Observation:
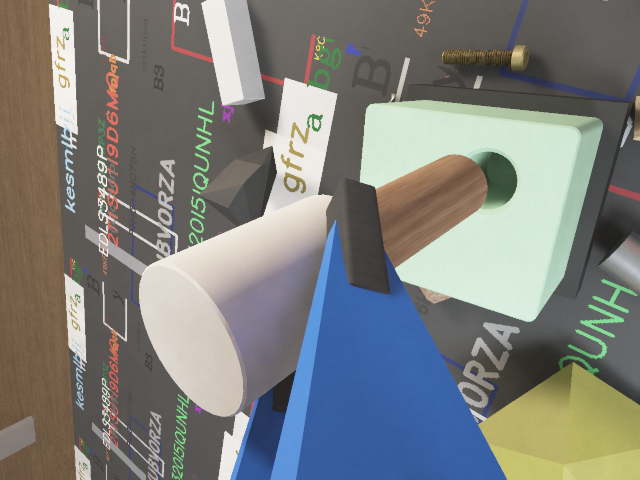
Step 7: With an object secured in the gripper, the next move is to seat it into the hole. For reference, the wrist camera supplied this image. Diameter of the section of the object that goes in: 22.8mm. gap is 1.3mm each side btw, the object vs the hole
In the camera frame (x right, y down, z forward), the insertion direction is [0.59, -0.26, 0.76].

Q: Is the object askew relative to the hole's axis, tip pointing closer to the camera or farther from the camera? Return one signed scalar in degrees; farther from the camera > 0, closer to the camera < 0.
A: -8

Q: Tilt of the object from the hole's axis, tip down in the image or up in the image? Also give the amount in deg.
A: 3 deg up
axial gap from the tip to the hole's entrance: 45 mm

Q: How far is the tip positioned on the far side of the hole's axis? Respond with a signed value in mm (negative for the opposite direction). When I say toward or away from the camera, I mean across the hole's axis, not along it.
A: -6
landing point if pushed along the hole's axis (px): (495, 168)
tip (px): (456, 186)

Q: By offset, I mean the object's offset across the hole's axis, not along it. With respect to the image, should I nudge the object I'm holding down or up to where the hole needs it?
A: down
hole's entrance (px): (485, 181)
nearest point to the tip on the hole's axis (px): (445, 201)
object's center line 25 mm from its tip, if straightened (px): (426, 199)
